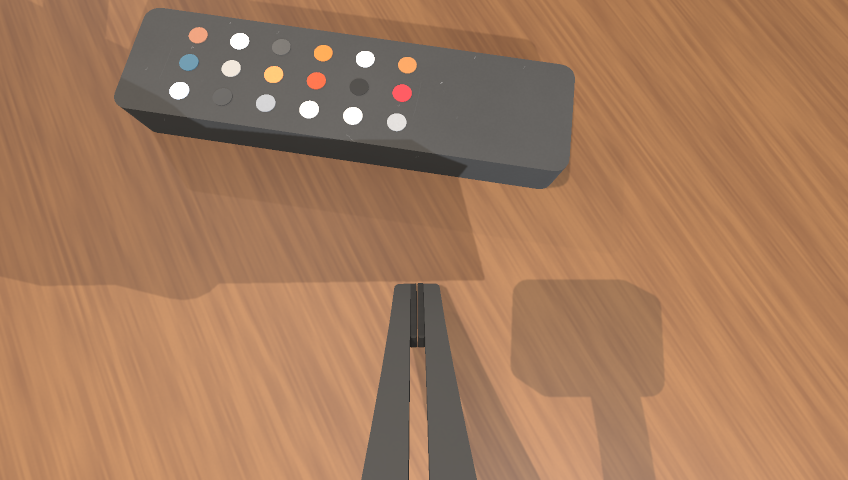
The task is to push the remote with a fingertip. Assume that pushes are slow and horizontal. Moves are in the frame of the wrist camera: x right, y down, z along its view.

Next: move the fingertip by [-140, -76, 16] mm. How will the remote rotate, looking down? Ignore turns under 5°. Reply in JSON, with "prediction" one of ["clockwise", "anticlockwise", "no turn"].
{"prediction": "no turn"}

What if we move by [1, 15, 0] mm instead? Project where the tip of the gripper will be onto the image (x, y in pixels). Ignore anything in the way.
[419, 329]
